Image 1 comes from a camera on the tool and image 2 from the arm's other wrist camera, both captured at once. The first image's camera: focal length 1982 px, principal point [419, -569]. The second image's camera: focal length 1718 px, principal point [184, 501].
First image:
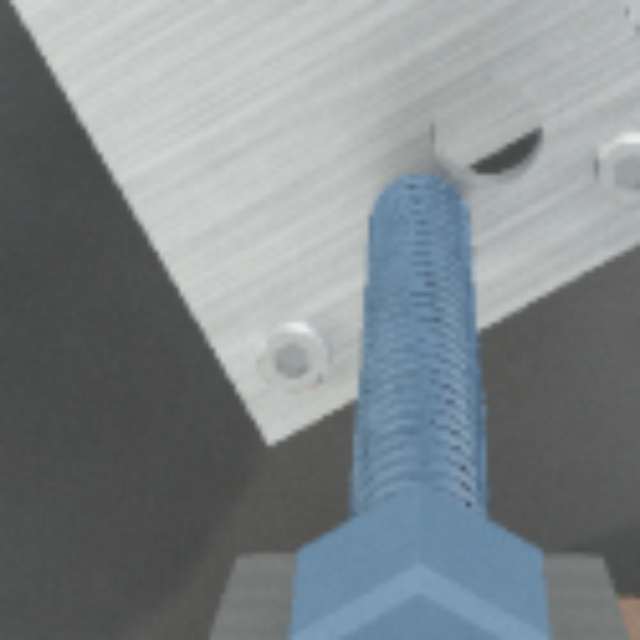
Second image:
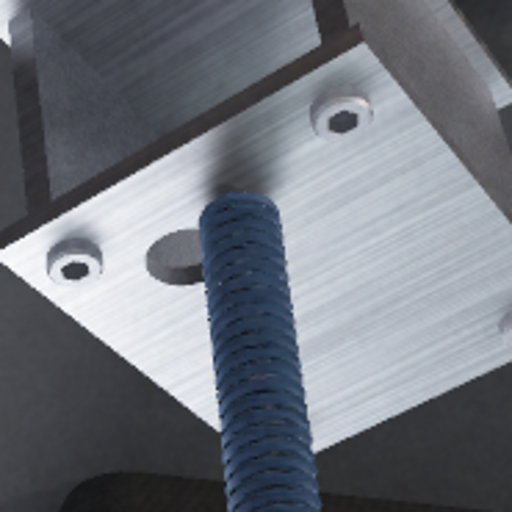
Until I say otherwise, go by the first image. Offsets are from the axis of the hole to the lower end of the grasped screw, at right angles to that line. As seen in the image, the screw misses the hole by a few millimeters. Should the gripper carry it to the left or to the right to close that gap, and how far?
To the right, 4.6 mm
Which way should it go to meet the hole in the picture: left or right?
Right
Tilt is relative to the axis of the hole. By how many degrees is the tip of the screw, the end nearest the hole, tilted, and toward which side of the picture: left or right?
3° to the left
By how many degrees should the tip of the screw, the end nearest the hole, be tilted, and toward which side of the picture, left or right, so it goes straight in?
3° to the right
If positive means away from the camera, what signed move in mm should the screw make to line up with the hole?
-6.8 mm
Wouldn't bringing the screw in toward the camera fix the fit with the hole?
Yes
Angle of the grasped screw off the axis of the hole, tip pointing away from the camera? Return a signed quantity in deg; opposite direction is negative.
+1
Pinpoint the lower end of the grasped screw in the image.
[419, 221]
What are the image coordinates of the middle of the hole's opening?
[487, 132]
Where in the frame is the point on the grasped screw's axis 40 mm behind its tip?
[419, 521]
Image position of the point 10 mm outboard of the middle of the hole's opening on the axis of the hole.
[485, 185]
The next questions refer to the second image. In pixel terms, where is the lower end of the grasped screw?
[239, 217]
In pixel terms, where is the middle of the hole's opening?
[187, 257]
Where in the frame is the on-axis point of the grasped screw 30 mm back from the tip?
[271, 484]
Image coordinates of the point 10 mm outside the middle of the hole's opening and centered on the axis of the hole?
[200, 337]
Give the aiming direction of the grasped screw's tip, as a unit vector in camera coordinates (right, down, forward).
[-0.08, -0.84, 0.53]
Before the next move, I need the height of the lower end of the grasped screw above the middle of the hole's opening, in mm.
1.5 mm
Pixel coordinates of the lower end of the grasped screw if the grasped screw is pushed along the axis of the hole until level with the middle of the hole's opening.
[236, 206]
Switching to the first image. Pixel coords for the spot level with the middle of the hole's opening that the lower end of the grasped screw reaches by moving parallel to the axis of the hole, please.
[420, 213]
